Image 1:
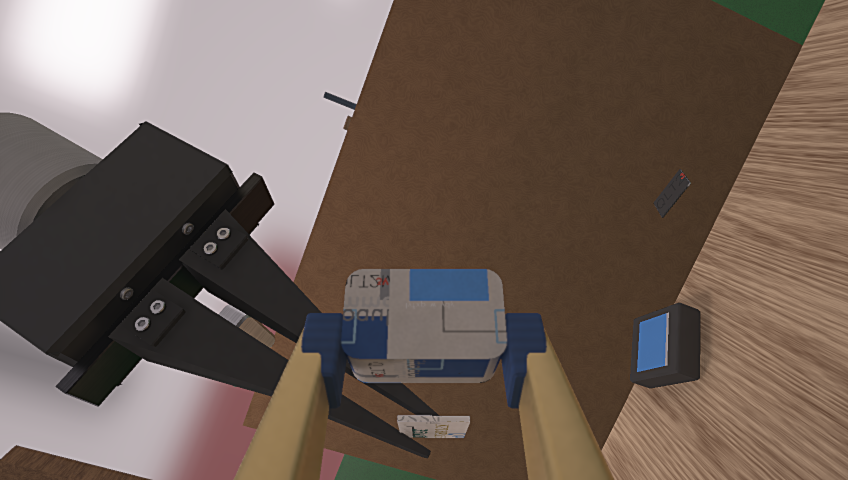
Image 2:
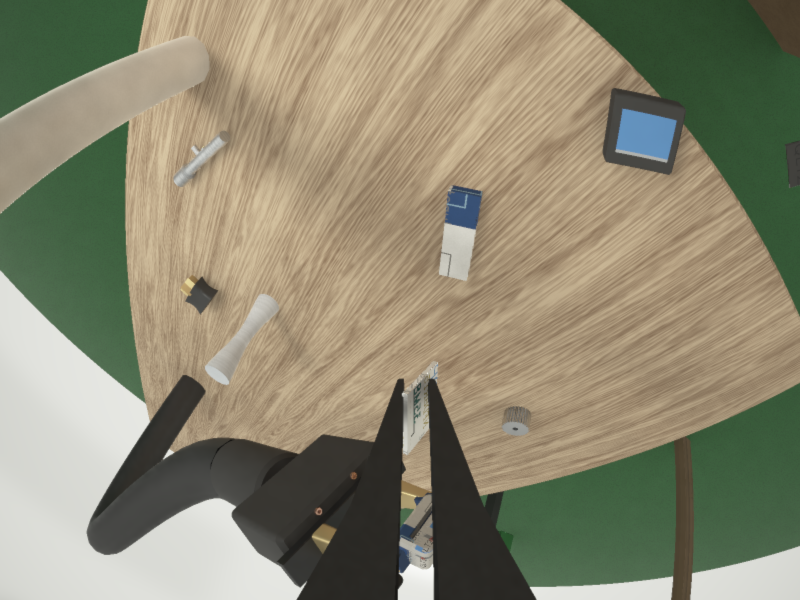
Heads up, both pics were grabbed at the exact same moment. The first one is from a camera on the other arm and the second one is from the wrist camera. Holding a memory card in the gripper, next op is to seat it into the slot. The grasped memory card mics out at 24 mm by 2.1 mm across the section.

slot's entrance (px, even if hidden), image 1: (420, 351)
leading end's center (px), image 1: (433, 418)
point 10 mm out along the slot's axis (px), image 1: (420, 362)
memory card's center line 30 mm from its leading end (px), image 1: (432, 434)
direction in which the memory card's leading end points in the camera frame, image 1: [0.00, -0.49, -0.87]
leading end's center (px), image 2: (419, 436)
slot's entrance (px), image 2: (423, 520)
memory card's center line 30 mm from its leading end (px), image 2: (421, 380)
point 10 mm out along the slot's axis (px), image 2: (424, 509)
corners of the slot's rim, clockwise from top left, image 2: (433, 502), (437, 504), (413, 538), (408, 536)
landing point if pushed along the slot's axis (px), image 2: (418, 510)
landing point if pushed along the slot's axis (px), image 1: (437, 374)

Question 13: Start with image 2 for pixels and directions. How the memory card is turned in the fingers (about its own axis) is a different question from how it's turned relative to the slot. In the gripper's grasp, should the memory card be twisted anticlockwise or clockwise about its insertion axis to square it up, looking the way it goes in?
Anticlockwise

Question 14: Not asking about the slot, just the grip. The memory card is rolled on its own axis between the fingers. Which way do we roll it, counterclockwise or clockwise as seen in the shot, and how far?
Counterclockwise, 30°

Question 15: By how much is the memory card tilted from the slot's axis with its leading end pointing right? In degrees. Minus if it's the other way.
0

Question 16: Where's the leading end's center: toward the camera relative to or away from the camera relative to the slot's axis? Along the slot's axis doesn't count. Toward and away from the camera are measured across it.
away

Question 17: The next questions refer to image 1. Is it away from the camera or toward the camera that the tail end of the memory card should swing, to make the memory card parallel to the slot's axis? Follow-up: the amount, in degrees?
0°

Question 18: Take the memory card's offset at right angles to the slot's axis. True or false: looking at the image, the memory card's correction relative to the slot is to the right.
False

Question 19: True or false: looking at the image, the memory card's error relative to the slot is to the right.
True
